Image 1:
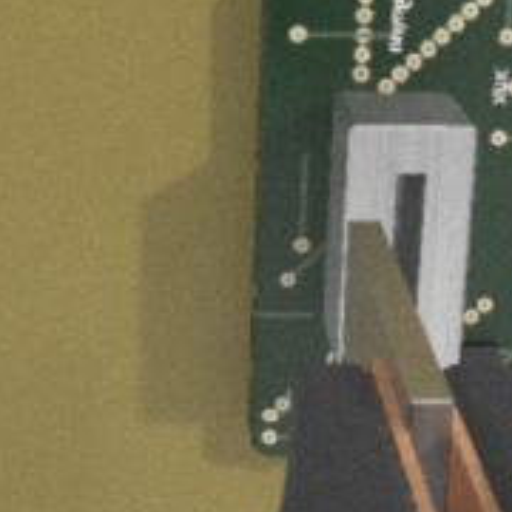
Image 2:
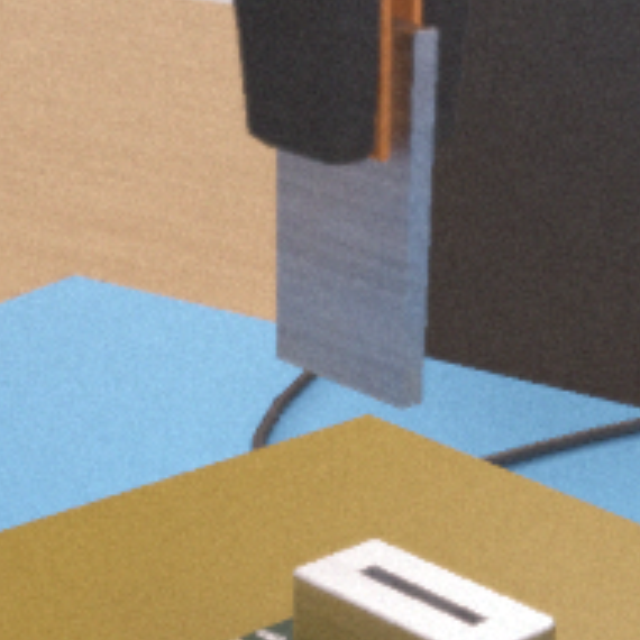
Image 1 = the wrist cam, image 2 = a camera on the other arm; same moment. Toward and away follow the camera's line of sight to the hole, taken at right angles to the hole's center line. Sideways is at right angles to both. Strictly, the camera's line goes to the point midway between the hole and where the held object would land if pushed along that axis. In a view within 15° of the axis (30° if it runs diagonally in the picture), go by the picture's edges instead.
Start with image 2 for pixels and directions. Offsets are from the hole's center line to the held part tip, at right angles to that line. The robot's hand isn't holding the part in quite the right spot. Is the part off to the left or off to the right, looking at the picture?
It's off to the left.

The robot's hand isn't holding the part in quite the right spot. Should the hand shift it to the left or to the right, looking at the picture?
It should shift it to the right.

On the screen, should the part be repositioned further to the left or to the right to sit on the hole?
It should be repositioned further to the right.

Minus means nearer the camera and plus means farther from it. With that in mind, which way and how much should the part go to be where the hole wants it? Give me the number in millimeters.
+3.6 mm

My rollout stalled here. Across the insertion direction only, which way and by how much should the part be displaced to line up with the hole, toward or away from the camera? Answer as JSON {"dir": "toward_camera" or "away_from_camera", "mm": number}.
{"dir": "away_from_camera", "mm": 3.6}

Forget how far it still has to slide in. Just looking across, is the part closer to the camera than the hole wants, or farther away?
closer
